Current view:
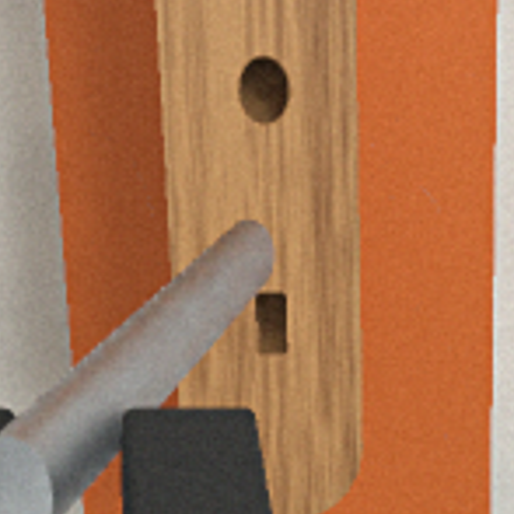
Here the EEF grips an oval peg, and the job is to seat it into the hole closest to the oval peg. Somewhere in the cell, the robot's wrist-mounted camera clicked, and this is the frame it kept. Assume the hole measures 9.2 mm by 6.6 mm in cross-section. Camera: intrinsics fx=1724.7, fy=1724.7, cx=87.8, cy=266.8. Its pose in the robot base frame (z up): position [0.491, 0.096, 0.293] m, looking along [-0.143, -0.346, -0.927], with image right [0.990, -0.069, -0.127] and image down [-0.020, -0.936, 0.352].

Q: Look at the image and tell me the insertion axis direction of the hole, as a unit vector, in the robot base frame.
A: [0.00, 0.00, -1.00]

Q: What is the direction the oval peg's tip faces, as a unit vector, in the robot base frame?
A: [0.14, -0.16, -0.98]

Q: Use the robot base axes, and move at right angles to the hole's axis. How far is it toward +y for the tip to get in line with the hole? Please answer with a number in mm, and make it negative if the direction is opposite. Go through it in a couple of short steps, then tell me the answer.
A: Move to the right ≈ -0.5 mm, along [0.99, -0.15, 0.00]
Move away from the viewer ≈ -9.6 mm, along [-0.15, -0.99, 0.00]
y: -0.5 × -0.15 + -9.6 × -0.99 = 9.6 mm
=> 9.6

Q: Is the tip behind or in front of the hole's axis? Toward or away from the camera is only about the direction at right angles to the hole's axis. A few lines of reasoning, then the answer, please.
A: Tip at [247, 256], hole at [263, 91]
Gap along the axis ≈ 36.8 mm
Pushed straight in, it lands at [258, 161]
Its miss has a component of 70.2 px away from the viewer
Scale that way ≈ 7.27 px/mm
Offset = 70.2 / 7.27 = 9.7 mm
=> Behind

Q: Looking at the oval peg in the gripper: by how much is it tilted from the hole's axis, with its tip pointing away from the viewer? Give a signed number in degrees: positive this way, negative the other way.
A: 8

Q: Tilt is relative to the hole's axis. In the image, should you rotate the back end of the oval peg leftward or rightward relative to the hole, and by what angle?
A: Rightward, 10°

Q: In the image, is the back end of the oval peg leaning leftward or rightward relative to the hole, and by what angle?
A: Leftward, 10°

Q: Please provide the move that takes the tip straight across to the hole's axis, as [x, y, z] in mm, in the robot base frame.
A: [0.9, 9.6, 0.0]

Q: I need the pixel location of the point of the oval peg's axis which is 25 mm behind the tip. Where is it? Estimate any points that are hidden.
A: [200, 304]

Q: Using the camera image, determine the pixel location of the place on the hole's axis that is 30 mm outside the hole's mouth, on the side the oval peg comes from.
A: [255, 158]

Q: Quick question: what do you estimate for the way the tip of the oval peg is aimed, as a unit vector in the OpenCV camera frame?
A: [0.28, -0.20, 0.94]

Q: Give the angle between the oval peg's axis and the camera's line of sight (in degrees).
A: 16

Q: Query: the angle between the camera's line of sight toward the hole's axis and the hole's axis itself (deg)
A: 15
